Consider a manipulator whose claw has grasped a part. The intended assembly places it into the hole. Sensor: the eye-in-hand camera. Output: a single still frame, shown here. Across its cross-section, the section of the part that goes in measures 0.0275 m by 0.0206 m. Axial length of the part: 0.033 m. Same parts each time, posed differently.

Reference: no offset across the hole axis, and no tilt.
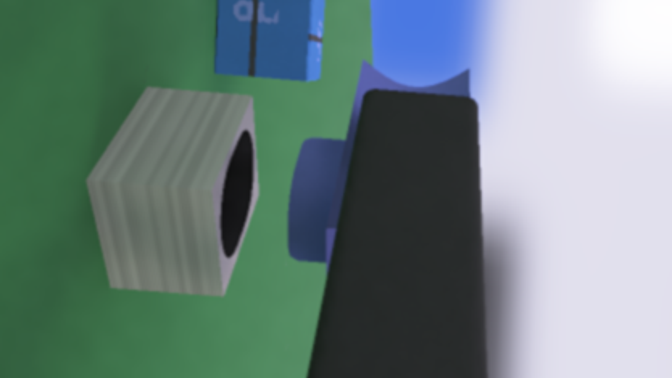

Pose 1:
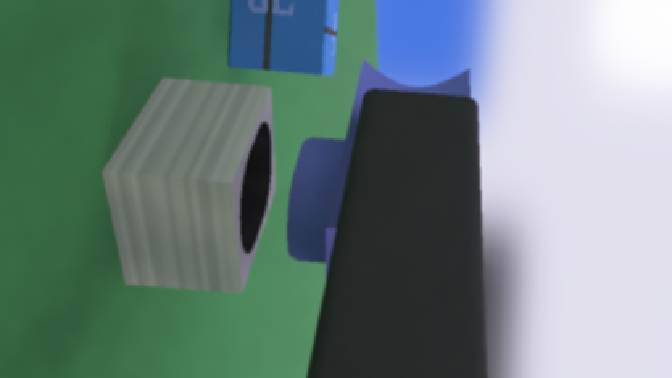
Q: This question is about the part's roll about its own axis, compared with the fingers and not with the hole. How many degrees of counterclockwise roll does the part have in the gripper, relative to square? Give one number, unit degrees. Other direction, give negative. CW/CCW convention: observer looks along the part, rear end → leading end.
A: 0

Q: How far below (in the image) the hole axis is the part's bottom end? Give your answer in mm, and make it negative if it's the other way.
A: 1

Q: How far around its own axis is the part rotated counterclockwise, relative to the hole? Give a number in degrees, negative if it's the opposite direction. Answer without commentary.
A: 0

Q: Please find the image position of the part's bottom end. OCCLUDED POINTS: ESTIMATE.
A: (298, 197)

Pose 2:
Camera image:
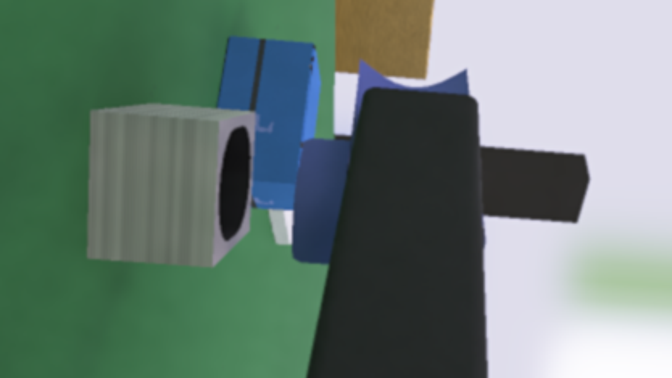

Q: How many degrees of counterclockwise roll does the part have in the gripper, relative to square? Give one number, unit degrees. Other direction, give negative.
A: 0

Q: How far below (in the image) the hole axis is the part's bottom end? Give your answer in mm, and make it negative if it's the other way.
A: 2

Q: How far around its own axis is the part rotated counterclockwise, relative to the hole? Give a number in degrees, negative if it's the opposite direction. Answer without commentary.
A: 29

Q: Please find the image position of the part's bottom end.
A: (300, 198)

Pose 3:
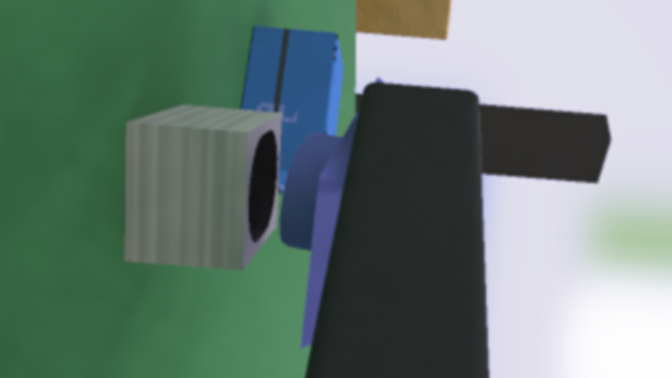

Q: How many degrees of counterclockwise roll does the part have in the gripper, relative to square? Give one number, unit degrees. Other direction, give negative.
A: -12

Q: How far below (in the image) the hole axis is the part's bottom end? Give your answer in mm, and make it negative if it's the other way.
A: 0

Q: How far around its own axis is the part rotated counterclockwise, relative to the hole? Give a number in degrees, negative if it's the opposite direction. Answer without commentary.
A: 13

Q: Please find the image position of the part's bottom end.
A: (297, 187)

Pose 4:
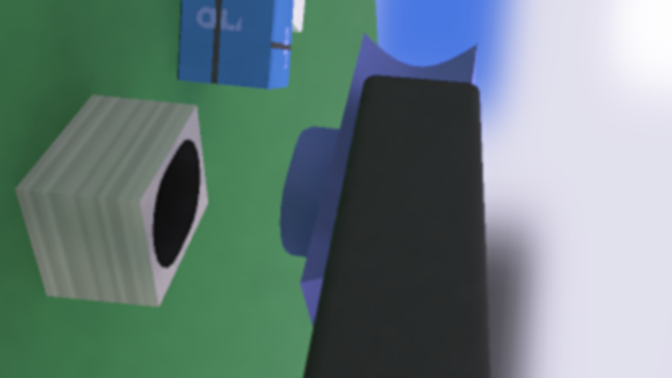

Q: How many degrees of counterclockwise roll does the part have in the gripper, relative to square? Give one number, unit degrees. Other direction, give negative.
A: 19

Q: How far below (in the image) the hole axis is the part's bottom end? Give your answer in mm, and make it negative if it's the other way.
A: -5

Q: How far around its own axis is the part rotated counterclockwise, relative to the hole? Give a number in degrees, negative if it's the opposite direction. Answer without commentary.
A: 19

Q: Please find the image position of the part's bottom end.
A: (297, 189)

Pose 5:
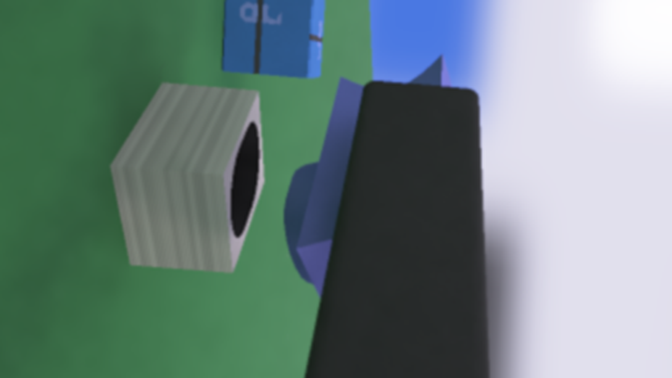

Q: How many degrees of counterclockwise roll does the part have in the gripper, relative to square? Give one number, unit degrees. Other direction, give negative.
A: 0

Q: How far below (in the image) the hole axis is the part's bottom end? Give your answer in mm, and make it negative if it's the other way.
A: 9

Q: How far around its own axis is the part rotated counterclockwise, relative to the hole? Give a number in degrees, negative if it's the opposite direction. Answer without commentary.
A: 0

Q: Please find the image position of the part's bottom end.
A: (305, 224)
